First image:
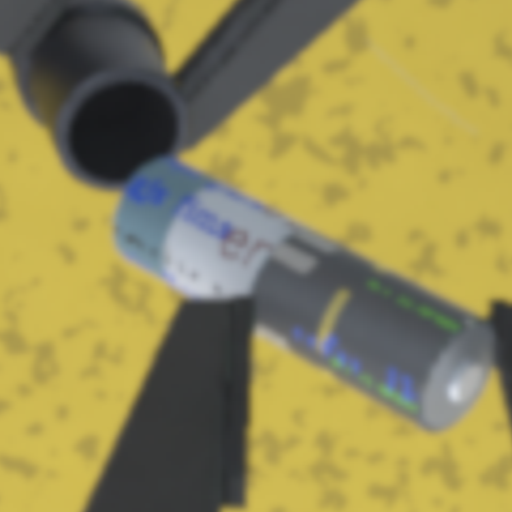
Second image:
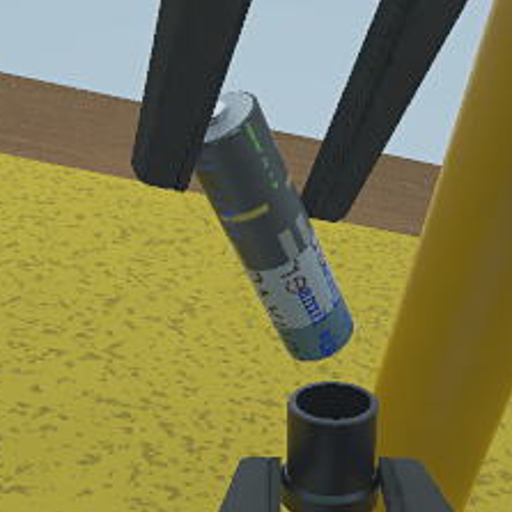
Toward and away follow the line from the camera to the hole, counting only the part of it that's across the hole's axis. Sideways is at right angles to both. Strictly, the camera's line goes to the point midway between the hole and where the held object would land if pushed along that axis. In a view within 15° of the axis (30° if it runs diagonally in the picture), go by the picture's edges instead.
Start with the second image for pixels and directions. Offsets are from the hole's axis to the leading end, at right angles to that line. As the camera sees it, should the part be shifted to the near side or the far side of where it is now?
the near side
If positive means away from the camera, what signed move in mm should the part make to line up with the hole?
-3 mm
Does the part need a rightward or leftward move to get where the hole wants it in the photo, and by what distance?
Rightward, 3 mm
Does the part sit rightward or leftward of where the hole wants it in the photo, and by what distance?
Leftward, 3 mm
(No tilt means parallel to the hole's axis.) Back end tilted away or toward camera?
toward
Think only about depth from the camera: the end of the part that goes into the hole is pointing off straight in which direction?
Away from the camera
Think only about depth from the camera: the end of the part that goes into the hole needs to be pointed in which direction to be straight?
Toward the camera
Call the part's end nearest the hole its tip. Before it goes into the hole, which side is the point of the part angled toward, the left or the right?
It's angled toward the right.
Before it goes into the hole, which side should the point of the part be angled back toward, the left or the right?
It should be angled back toward the left.
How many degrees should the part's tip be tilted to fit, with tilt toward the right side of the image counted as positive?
-21°
